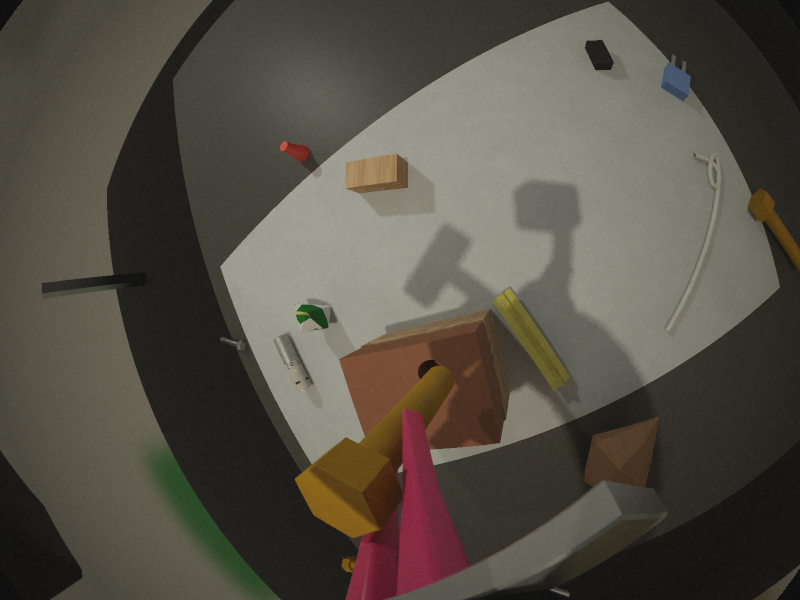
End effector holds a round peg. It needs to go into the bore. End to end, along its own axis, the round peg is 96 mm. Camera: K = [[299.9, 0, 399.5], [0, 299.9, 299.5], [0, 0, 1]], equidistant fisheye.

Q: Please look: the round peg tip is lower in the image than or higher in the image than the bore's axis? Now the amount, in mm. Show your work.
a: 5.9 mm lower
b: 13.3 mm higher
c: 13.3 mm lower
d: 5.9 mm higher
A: Tip at (440, 379), bore at (432, 374)
Gap along the axis ≈ 21.1 mm
Pushed straight in, it lands at (449, 366)
Its miss has a component of 9.2 px up in the image
Scale that way ≈ 1.55 px/mm
Offset = 9.2 / 1.55 = 5.9 mm
=> d
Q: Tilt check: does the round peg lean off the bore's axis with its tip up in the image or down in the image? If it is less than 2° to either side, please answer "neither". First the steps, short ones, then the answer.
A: Tip at (440, 379)
50 mm back along its center line: (402, 427)
If it were straight, that would be at (405, 425)
The difference has a component of 2.5 px down in the image
At about 2.16 px/mm, that's 2.5 / 2.16 = 1.2 mm
Its tail end leans asin(1.2 / 50) = 1° that way, so its tip points up in the image
=> neither
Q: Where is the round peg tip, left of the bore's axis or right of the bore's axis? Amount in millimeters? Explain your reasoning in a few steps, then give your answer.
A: Tip at (440, 379), bore at (432, 374)
Gap along the axis ≈ 21.1 mm
Pushed straight in, it lands at (449, 366)
Its miss has a component of 17.1 px right
Scale that way ≈ 1.62 px/mm
Offset = 17.1 / 1.62 = 10.6 mm
=> right, 10.6 mm
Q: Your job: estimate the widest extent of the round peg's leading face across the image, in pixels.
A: 29 px
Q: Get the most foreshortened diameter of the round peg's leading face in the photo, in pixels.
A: 26 px
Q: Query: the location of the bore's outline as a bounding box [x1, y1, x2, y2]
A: [418, 359, 446, 387]
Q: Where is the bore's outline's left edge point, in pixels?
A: (418, 372)
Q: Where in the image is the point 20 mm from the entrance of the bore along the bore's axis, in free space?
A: (421, 386)
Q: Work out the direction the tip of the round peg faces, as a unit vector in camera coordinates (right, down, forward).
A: [0.40, -0.14, 0.90]
